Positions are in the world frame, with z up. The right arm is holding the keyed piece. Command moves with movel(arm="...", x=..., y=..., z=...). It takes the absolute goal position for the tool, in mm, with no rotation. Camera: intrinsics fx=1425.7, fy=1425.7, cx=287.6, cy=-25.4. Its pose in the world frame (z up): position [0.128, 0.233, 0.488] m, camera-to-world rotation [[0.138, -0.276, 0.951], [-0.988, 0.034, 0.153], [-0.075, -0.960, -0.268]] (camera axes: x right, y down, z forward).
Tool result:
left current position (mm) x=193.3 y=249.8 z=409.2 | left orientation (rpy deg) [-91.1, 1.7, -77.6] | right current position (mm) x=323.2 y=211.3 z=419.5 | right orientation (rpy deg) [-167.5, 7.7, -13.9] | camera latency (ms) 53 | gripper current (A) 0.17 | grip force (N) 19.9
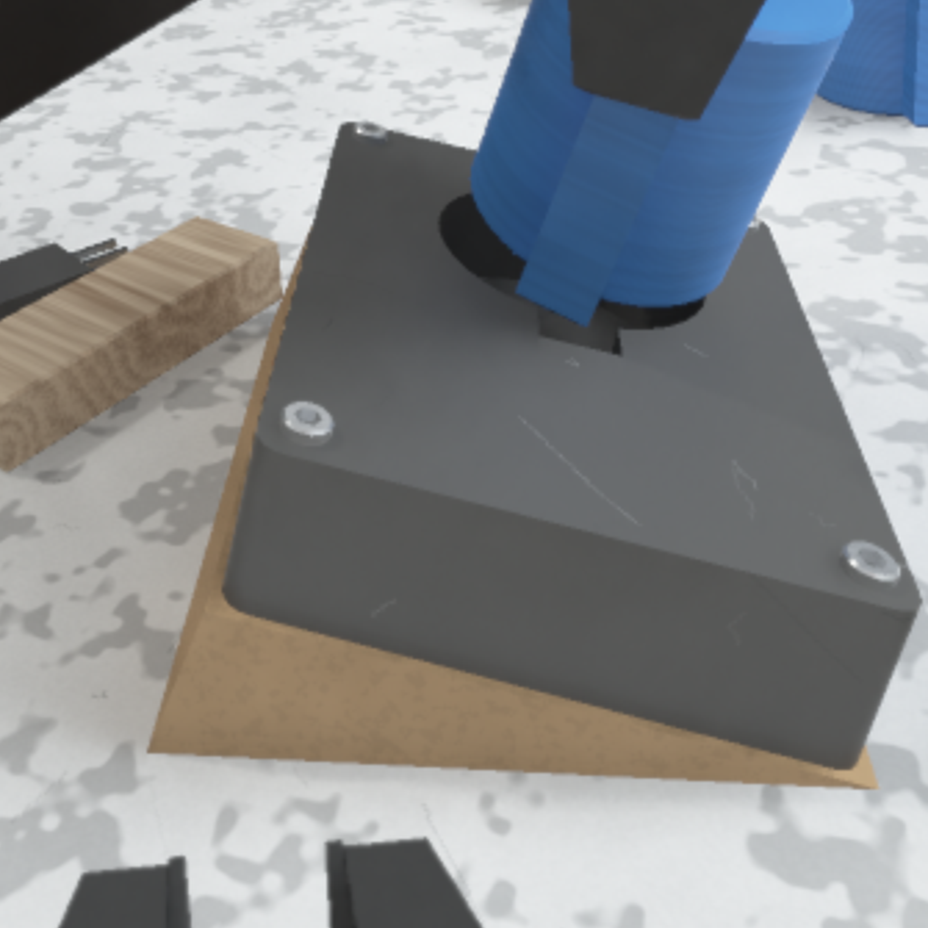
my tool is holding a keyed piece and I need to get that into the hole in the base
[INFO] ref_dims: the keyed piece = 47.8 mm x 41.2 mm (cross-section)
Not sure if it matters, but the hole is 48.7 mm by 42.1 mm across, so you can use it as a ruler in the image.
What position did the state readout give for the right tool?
x=323.2 y=211.3 z=419.5

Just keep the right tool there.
movel(arm="right", x=323.2, y=211.3, z=419.5)
